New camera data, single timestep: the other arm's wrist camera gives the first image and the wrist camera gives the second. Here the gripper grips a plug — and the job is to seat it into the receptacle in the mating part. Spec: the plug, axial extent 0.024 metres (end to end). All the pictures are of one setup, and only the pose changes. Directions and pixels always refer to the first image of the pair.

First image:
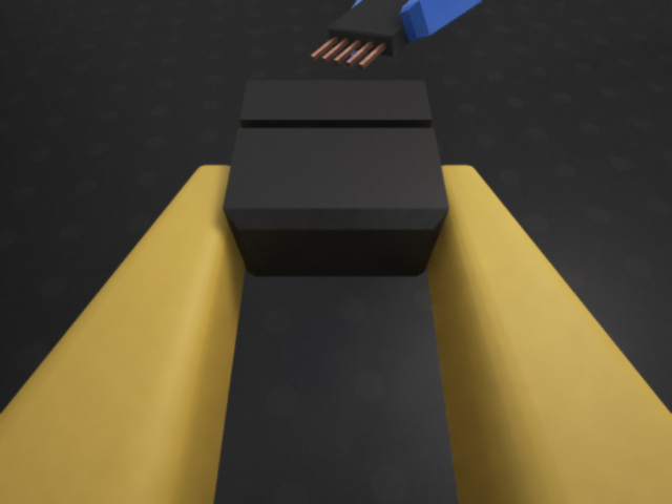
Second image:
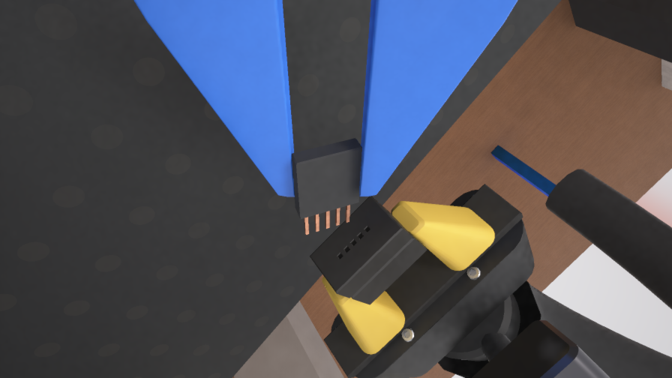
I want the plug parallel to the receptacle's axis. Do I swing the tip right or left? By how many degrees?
Right, 34°

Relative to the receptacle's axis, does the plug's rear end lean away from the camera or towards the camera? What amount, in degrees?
0°

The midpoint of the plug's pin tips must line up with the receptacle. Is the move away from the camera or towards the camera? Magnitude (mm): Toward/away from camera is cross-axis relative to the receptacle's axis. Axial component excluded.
0 mm

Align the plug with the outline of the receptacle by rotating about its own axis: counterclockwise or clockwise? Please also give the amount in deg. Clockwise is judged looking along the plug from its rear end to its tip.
Counterclockwise, 11°

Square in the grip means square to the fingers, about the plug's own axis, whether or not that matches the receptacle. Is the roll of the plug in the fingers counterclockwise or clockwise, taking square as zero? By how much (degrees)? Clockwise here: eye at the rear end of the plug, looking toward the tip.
Counterclockwise, 21°
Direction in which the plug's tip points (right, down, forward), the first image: [-0.56, 0.70, -0.44]

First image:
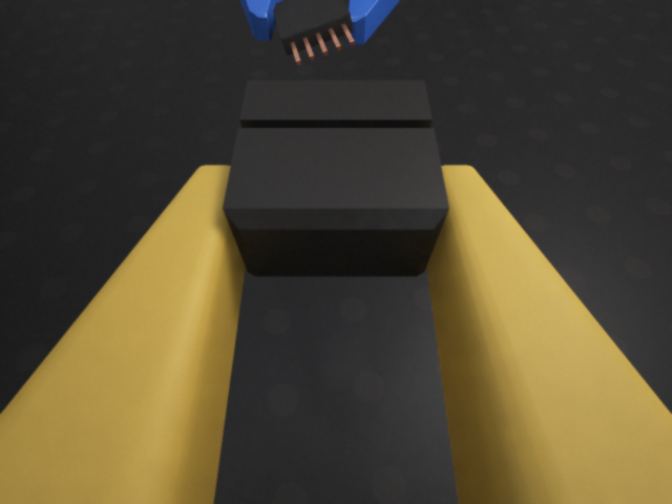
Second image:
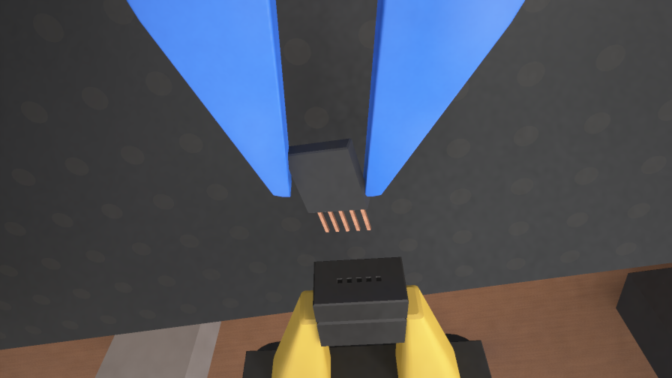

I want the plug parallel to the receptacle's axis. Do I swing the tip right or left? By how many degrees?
Left, 12°

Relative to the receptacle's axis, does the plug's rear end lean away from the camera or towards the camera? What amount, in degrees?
Away, 6°

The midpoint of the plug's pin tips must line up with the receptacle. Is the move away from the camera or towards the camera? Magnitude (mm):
Towards, 1 mm

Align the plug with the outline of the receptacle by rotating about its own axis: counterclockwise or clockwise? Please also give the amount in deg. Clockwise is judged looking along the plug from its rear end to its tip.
Counterclockwise, 13°

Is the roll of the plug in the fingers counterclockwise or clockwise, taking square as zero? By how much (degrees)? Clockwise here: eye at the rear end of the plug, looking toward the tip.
Clockwise, 14°
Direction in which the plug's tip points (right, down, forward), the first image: [0.21, 0.77, -0.60]
